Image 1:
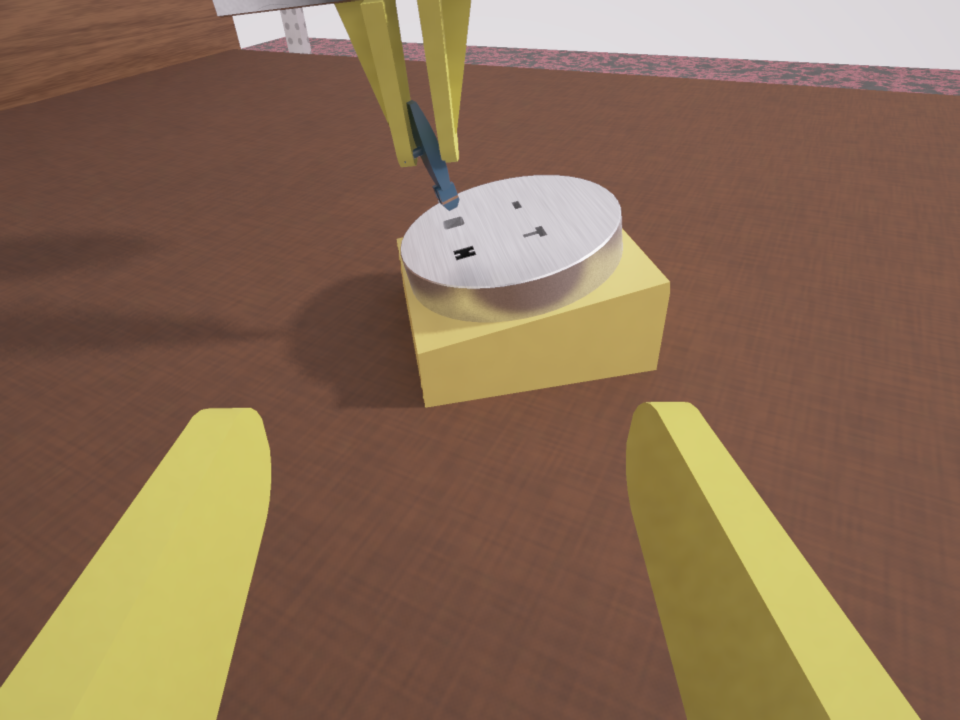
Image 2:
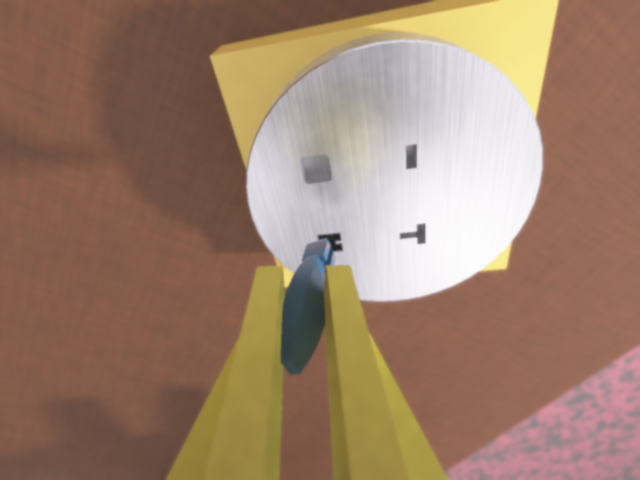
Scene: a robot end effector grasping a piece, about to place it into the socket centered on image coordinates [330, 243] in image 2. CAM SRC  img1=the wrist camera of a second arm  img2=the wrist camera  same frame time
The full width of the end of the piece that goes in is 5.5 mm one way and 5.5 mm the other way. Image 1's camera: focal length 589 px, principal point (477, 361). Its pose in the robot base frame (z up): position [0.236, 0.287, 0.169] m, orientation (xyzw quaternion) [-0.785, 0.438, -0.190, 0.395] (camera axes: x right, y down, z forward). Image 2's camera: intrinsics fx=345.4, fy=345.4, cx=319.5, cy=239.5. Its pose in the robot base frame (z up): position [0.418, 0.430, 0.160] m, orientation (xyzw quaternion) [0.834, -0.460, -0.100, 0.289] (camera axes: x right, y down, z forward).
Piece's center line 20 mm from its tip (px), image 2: (306, 304)
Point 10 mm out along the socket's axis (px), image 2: (328, 265)

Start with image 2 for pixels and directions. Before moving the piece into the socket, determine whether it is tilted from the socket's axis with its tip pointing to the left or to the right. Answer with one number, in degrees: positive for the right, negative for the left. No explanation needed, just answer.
6.4

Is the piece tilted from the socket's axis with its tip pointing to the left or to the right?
Right
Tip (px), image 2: (323, 244)
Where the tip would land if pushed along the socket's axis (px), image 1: (460, 240)

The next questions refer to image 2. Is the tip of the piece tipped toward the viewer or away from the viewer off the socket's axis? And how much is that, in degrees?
Toward, 1.1°

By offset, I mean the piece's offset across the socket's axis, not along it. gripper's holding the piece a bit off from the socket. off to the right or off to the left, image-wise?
to the left

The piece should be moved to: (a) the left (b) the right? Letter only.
b

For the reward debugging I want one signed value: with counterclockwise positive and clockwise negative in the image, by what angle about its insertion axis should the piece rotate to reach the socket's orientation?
-13.1°
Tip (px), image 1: (451, 207)
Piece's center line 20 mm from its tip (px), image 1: (429, 149)
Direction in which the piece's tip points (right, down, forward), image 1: [0.31, 0.72, 0.62]
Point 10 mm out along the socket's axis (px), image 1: (457, 225)
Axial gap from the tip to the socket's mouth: 12.2 mm
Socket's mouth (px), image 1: (464, 252)
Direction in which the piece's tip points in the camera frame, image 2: [0.17, -0.60, 0.78]

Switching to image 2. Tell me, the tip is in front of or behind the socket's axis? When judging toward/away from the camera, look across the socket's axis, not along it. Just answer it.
In front

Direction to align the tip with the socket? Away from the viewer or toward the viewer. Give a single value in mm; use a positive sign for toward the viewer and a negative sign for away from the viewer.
-8.6
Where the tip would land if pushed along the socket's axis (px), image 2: (325, 217)

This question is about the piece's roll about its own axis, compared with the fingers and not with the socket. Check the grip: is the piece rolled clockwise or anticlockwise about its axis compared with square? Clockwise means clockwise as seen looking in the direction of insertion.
Anticlockwise

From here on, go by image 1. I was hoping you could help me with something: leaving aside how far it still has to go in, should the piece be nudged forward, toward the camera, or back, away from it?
forward

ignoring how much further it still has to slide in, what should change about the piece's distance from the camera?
make it closer

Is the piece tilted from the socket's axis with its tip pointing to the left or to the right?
Right

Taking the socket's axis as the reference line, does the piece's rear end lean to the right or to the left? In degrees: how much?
Left, 6.5°

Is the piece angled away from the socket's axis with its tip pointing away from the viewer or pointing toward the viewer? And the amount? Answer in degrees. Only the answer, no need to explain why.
Away, 0.1°
